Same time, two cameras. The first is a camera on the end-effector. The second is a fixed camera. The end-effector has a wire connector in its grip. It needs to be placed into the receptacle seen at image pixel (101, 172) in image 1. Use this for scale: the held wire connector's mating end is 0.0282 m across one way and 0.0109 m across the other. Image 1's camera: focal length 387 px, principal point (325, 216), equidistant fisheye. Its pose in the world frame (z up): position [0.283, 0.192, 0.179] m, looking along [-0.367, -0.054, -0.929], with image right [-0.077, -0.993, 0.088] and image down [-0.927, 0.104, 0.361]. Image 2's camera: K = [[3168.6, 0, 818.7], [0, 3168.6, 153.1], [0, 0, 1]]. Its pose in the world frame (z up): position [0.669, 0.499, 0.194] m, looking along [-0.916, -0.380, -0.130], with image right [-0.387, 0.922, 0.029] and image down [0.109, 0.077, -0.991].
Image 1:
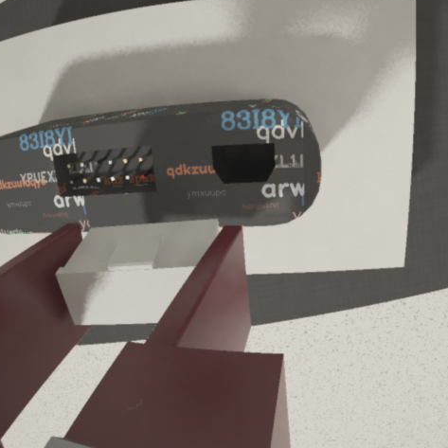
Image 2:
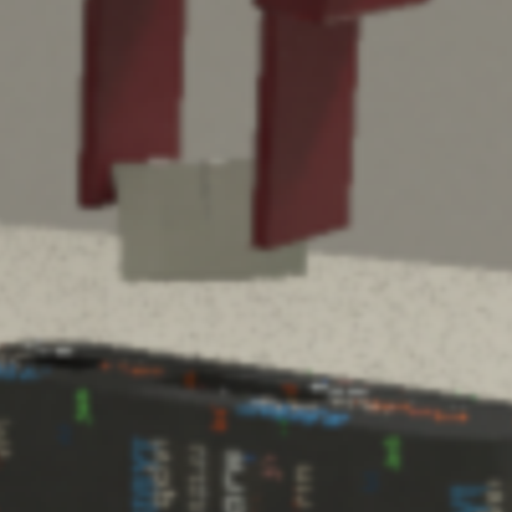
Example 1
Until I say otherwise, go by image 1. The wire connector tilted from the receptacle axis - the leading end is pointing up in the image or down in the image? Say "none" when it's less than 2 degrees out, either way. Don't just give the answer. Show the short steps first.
Leading end at (156, 246)
10 mm back along its center line: (147, 271)
If it were straight, that would be at (141, 268)
The difference has a component of 3.2 px down in the image
At about 4.71 px/mm, that's 3.2 / 4.71 = 0.7 mm
Its tail end leans asin(0.7 / 10) = 4° that way, so its leading end points up in the image
So: Up
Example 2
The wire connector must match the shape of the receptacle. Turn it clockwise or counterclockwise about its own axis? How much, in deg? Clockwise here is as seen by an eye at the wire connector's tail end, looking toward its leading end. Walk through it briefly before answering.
Across its leading end, its midline runs from (97, 249) to (220, 241)
Matched to the receptacle, that would run from (97, 250) to (220, 240)
So it's rolled about 1° clockwise
So: Counterclockwise, 1 degree
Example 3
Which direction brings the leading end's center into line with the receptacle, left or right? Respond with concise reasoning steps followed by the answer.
Leading end at (156, 246), receptacle at (101, 172)
Gap along the axis ≈ 13.0 mm
Pushed straight in, it lands at (172, 223)
Its miss has a component of 62.9 px right
Scale that way ≈ 3.66 px/mm
Offset = 62.9 / 3.66 = 17.2 mm
So: Left
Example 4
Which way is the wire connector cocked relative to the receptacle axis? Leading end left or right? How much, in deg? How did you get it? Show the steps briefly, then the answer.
Leading end at (156, 246)
10 mm back along its center line: (147, 271)
If it were straight, that would be at (141, 268)
The difference has a component of 5.5 px right
At about 4.68 px/mm, that's 5.5 / 4.68 = 1.2 mm
Its tail end leans asin(1.2 / 10) = 7° that way, so its leading end points left
So: Left, 7 degrees
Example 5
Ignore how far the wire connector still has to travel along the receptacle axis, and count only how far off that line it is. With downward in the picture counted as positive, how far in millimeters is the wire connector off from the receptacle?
+13.7 mm
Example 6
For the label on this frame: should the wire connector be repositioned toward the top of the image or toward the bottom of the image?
Top
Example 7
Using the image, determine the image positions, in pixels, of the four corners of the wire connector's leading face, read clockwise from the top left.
(91, 227), (217, 218), (223, 263), (103, 270)
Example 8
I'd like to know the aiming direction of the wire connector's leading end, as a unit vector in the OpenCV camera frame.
[-0.20, -0.42, 0.89]
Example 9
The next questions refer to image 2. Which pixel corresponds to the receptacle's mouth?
(248, 388)
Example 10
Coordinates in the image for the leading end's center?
(214, 279)
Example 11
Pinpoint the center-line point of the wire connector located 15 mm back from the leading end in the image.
(209, 183)
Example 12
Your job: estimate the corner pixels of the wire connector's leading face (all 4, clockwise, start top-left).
(121, 282), (166, 277), (307, 275), (264, 280)
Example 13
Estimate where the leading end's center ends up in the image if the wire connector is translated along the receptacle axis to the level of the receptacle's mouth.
(213, 360)
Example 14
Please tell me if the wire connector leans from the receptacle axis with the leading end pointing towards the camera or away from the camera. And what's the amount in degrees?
Towards, 7 degrees
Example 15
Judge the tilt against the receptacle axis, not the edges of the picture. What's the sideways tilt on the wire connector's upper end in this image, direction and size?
Left, 3°
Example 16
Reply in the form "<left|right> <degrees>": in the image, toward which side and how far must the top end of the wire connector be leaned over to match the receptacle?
right 3
